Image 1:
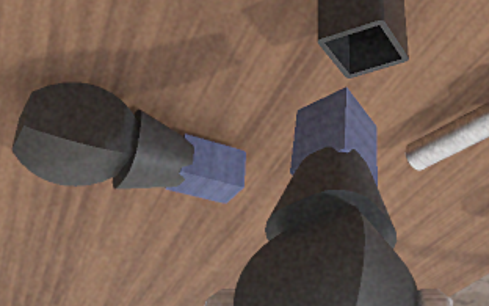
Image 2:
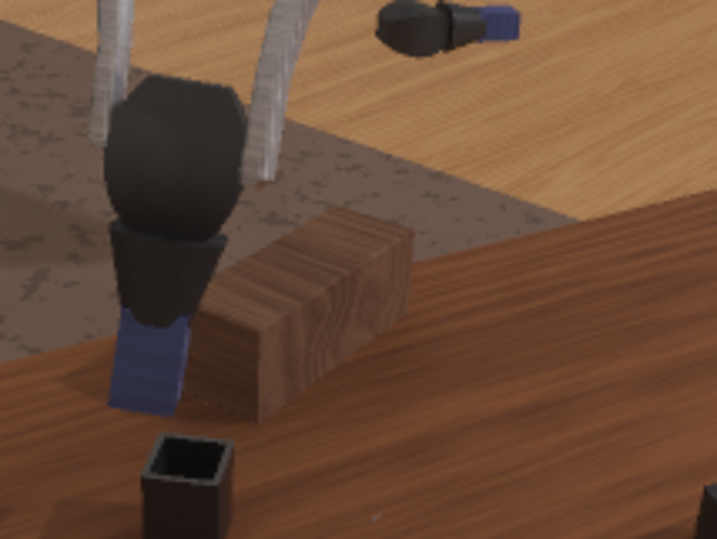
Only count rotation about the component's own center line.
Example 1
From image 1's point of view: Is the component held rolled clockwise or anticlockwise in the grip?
Anticlockwise

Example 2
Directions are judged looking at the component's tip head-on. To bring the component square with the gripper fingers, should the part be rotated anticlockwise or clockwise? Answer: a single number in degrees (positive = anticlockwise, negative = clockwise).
30
